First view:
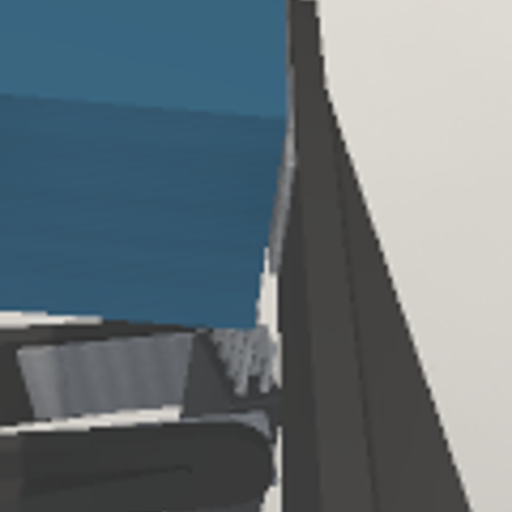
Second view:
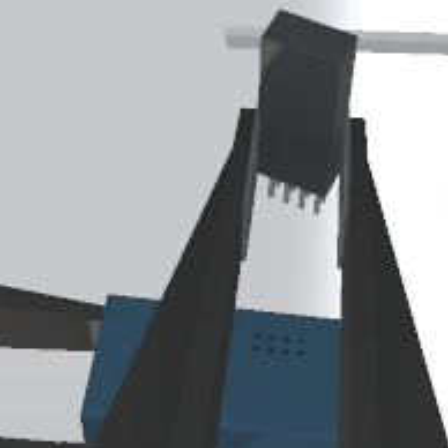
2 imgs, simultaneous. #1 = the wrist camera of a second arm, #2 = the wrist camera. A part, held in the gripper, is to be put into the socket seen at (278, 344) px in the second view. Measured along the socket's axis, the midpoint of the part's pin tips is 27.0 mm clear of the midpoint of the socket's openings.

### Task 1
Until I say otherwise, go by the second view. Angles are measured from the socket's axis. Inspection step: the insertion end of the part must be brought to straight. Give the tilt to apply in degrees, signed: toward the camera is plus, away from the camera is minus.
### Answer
2.0°
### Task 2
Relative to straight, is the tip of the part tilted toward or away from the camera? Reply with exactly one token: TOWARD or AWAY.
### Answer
AWAY
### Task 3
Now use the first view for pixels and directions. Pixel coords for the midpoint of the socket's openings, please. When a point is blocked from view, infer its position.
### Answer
(173, 92)
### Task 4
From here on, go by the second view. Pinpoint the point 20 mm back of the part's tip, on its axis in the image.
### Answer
(304, 108)
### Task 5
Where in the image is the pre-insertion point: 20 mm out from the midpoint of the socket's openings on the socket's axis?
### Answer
(288, 274)
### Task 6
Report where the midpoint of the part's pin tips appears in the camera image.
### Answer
(296, 198)
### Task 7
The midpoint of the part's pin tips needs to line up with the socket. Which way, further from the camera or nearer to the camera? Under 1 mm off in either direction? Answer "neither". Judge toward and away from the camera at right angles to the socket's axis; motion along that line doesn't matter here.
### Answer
Nearer
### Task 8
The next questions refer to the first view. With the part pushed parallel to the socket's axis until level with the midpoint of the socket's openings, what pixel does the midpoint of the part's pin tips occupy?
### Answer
(282, 102)
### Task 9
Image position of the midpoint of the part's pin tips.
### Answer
(248, 319)
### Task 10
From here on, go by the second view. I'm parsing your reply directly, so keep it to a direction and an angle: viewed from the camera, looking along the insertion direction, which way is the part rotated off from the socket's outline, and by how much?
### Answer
clockwise 18.8°
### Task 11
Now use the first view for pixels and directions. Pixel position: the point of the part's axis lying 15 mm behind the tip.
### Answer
(227, 427)
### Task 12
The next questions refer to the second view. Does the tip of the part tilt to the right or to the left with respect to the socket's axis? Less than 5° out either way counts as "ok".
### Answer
ok
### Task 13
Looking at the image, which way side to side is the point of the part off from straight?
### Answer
Right
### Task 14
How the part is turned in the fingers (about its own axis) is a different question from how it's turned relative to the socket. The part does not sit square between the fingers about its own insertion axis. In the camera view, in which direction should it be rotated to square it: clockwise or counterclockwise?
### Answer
Counterclockwise
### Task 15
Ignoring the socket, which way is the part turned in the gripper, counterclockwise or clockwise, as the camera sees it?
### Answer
It's turned clockwise in the gripper.
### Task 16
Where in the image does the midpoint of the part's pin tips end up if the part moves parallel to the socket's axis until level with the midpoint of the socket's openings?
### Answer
(283, 298)
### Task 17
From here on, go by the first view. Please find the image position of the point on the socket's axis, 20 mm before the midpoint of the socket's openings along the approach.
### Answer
(155, 259)
